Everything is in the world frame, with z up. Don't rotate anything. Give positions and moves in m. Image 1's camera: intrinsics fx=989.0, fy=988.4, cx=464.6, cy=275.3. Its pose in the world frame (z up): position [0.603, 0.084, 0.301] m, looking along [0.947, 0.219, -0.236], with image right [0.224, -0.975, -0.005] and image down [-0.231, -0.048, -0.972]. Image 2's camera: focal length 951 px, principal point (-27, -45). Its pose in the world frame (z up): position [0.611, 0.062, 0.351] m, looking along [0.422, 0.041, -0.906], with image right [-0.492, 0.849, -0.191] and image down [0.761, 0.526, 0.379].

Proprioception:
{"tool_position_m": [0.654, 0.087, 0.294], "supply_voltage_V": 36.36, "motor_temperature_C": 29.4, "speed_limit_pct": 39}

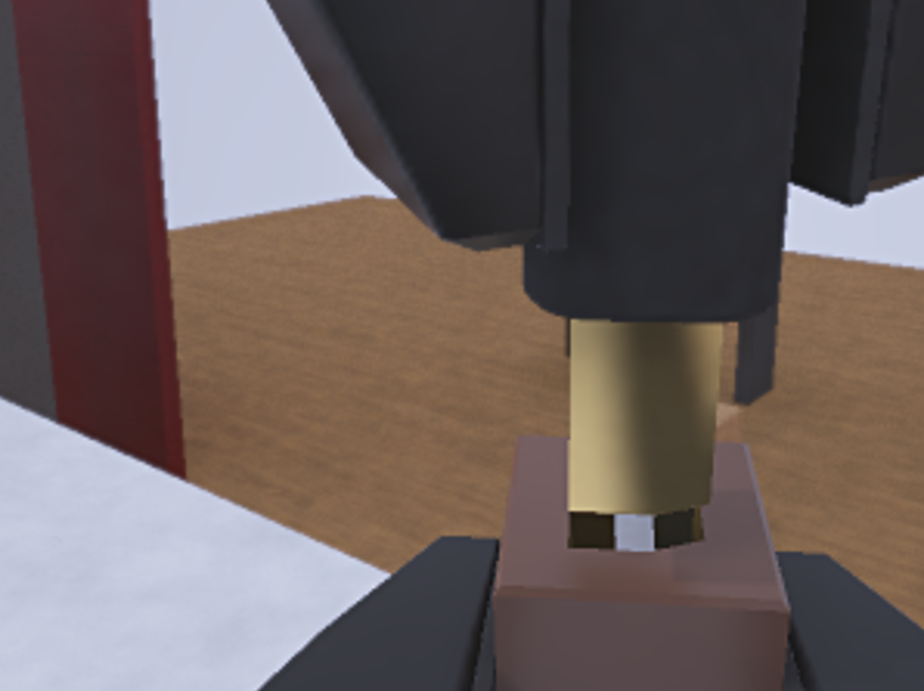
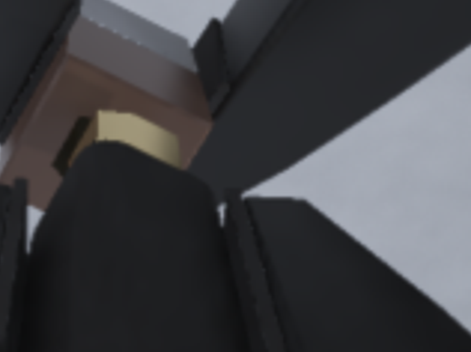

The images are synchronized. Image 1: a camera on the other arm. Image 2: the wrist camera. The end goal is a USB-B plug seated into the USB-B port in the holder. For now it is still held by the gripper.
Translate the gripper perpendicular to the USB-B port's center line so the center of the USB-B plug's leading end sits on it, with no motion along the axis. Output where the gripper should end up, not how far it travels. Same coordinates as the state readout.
[0.657, 0.087, 0.295]

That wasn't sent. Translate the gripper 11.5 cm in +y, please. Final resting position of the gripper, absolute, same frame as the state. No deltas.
[0.654, 0.202, 0.294]

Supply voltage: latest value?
36.36 V
